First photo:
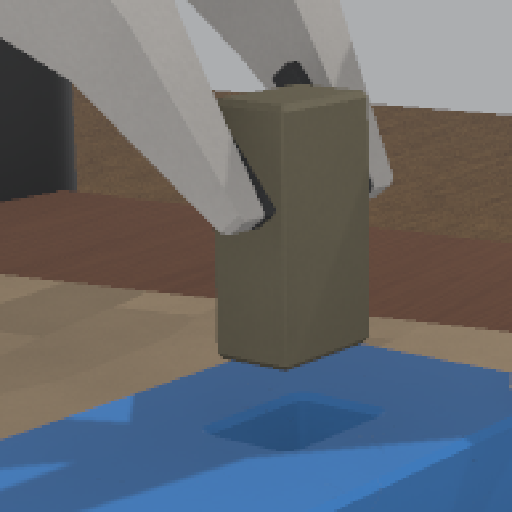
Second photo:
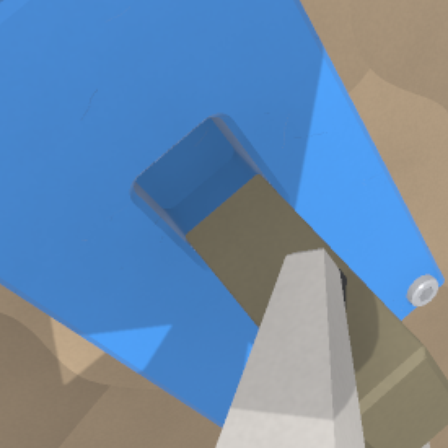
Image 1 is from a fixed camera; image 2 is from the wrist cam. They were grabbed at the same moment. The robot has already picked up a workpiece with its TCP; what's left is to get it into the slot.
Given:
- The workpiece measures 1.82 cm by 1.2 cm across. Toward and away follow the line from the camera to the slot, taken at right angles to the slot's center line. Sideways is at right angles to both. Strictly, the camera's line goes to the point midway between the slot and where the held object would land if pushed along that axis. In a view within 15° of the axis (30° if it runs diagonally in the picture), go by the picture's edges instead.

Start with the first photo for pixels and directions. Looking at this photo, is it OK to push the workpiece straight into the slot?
Yes. It's lined up and straight, so guide it straight in.
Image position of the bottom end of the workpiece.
[294, 350]
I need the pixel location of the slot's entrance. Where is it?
[295, 420]
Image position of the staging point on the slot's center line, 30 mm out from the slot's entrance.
[292, 202]
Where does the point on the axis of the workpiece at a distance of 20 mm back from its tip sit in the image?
[292, 204]
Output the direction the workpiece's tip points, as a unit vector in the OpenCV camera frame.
[-0.01, 0.97, 0.24]
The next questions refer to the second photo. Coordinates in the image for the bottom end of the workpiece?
[251, 239]
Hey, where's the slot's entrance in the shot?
[216, 198]
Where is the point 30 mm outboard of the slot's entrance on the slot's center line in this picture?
[337, 336]
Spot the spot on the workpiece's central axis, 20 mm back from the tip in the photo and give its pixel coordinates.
[336, 334]
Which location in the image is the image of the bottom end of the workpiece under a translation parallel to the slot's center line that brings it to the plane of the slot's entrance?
[216, 198]
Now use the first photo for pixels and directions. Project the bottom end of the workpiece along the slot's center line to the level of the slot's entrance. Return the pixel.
[295, 420]
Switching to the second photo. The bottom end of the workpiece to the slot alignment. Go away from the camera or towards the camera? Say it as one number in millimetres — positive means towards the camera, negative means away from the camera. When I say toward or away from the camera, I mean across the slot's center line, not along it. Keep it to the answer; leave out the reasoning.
0
